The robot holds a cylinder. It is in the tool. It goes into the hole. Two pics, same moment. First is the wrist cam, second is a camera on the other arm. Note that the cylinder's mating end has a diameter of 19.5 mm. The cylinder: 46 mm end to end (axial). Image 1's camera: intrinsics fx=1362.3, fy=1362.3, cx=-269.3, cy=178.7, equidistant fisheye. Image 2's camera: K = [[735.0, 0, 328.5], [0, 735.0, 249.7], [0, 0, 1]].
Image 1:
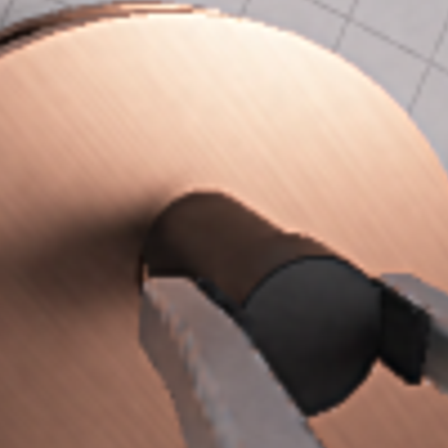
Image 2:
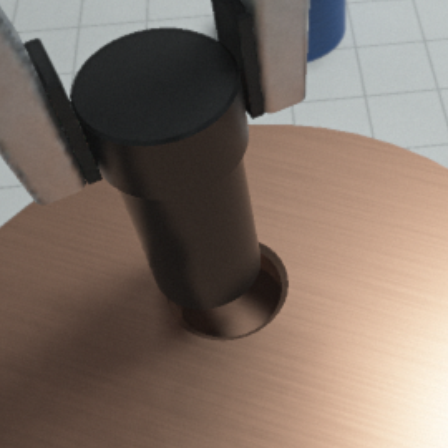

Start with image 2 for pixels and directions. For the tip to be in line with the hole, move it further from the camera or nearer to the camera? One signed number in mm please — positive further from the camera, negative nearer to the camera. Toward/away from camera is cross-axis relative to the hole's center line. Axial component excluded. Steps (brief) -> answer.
Image 2: tip at (208, 268), hole at (227, 286)
Image 1: tip at (197, 246), hole at (202, 268)
Let g be the gap along the axis, d the offset away from image 2's camera, and s the offset to the right in image 2
s ≈ -2.5 mm
In image 2 it looks 4.0 mm out along the axis: 0.54 g + 0.84 d + 0.01 s = 4.0
In image 1 it looks -2.8 mm out along the axis: 0.43 g - 0.41 d + 0.81 s = -2.8
Solving: g = 1.7 mm, d = 3.7 mm
So: -3.7

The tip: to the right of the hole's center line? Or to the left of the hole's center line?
left
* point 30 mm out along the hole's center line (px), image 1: (269, 327)
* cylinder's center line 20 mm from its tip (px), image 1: (241, 282)
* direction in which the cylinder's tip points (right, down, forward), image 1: [0.00, -0.22, 0.98]
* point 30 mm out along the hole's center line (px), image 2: (200, 181)
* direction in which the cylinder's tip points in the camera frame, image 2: [0.02, 0.56, 0.83]
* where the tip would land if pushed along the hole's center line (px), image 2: (210, 273)
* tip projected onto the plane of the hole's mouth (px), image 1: (194, 243)

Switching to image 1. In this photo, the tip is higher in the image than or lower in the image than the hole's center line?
higher

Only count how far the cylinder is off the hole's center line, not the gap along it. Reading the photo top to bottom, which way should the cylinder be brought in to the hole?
Toward the bottom
